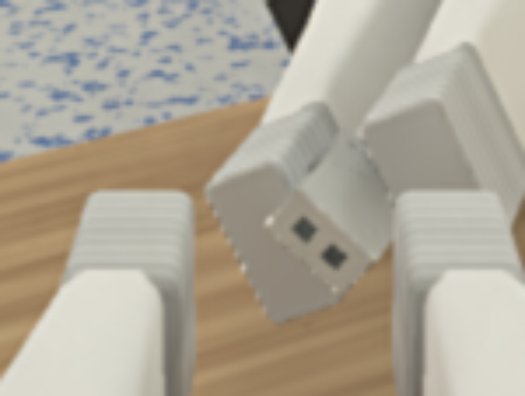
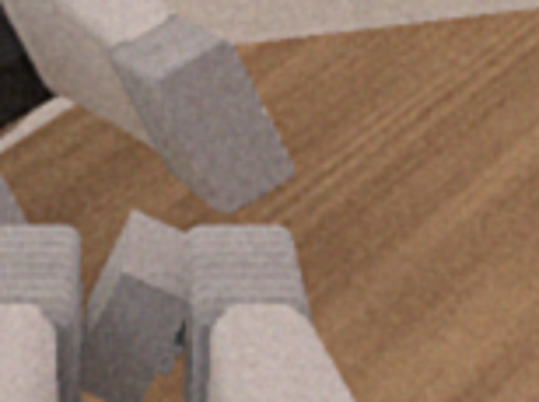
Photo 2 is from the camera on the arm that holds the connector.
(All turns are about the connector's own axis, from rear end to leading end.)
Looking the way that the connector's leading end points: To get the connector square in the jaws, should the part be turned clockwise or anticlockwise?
Anticlockwise
